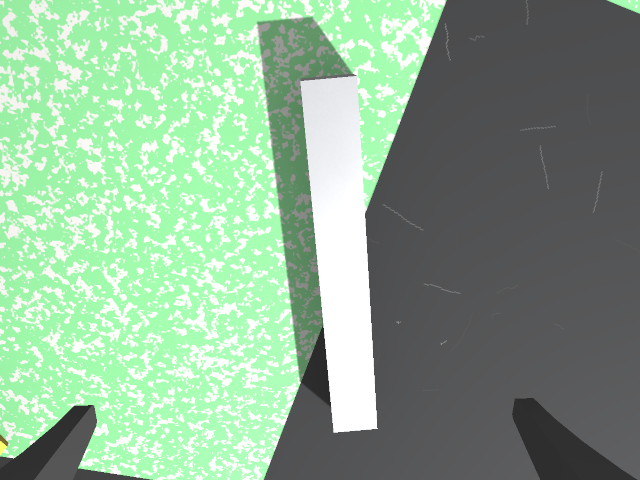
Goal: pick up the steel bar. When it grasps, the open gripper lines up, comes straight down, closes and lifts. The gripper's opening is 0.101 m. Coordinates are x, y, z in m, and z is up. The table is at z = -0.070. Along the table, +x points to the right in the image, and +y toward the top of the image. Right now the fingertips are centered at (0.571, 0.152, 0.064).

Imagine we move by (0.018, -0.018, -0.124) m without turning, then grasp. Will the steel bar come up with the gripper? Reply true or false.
true

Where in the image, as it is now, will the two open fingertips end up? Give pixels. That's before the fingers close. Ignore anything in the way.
(237, 269) and (447, 268)

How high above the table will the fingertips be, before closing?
0.010 m

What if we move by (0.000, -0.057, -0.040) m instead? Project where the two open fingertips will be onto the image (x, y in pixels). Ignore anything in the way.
(164, 470) and (449, 464)

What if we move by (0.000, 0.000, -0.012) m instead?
(113, 382) and (495, 376)
